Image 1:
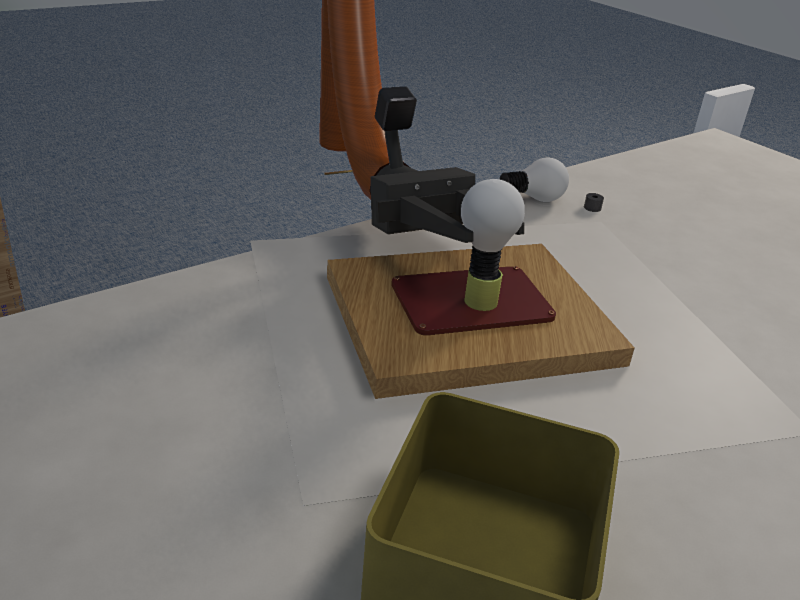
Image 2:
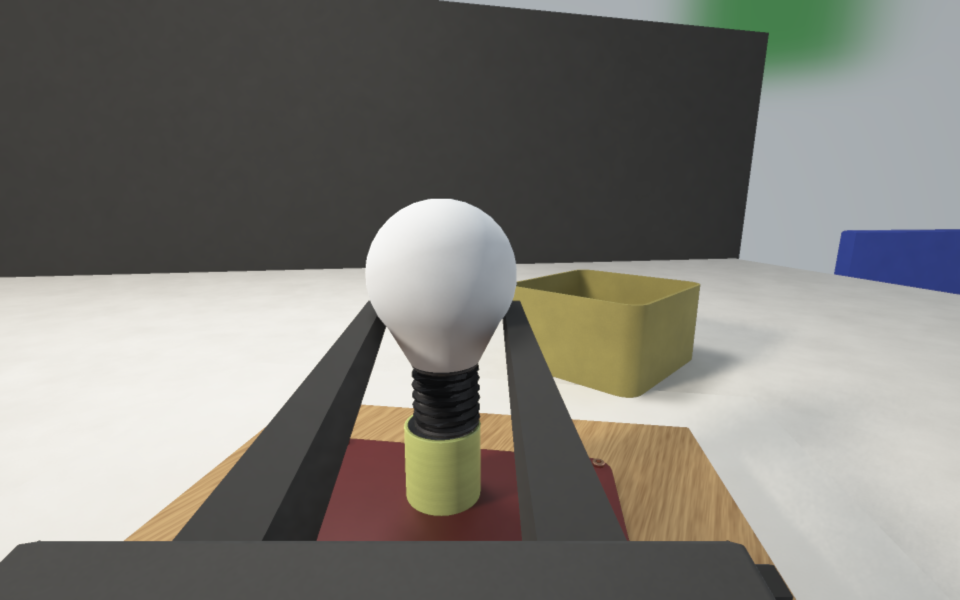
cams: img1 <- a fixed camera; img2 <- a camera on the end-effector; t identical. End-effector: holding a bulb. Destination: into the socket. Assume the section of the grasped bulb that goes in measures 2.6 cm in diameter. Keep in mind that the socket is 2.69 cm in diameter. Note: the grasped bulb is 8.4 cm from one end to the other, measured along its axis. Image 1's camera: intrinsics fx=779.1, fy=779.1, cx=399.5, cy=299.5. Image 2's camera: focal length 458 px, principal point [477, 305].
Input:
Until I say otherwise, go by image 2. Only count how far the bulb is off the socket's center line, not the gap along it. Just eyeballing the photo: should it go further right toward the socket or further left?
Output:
It should go further left.
